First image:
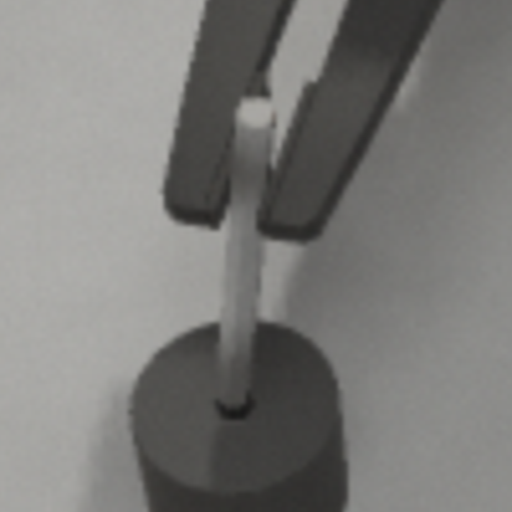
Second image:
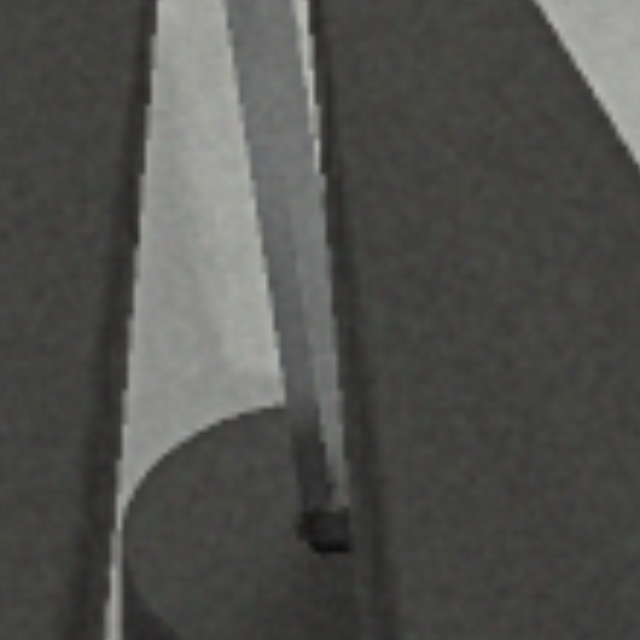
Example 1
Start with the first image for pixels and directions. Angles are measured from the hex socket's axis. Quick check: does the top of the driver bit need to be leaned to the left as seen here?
Yes.

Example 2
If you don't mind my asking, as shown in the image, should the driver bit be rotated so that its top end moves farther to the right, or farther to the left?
Its top end should move 7° farther to the left.

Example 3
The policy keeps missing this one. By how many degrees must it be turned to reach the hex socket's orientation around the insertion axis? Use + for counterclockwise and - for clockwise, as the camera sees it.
-20°

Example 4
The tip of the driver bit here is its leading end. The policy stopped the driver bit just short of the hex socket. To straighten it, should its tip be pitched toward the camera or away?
Its tip should be pitched toward the camera.

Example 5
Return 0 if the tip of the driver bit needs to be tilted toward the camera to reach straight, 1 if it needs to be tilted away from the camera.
0

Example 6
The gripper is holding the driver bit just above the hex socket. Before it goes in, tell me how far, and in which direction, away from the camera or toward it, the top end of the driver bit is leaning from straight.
4 degrees, toward the camera
